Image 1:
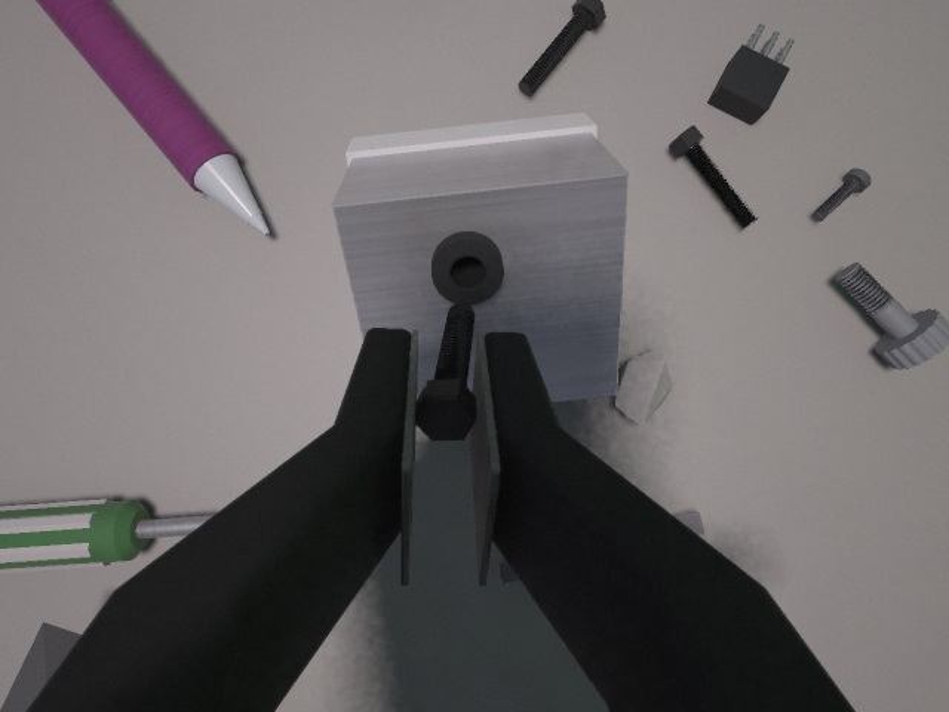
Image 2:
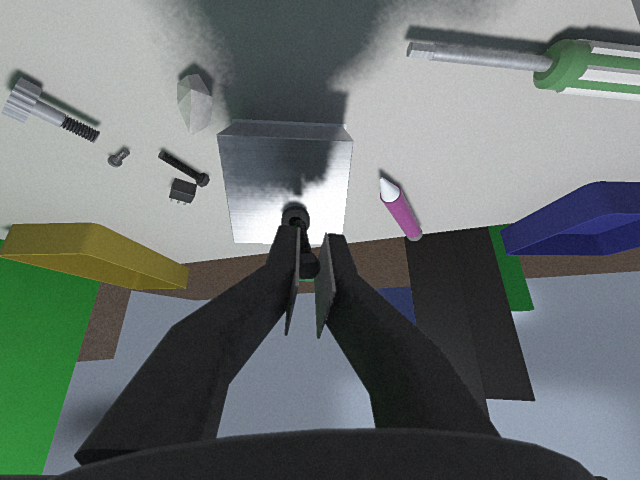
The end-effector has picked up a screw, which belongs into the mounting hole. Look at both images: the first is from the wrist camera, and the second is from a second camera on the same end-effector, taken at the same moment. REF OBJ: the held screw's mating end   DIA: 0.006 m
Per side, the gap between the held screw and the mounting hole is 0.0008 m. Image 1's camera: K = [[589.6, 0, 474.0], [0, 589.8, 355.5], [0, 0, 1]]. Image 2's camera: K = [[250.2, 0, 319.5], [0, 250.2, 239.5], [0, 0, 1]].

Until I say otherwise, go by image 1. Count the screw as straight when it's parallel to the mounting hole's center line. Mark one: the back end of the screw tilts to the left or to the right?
left
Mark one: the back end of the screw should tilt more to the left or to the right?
right
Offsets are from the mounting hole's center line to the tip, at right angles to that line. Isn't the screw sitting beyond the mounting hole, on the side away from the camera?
Yes
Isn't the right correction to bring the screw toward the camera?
Yes
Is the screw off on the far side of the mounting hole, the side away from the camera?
Yes
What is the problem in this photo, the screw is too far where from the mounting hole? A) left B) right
A
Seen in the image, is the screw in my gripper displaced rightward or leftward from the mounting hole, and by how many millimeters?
Leftward, 2 mm
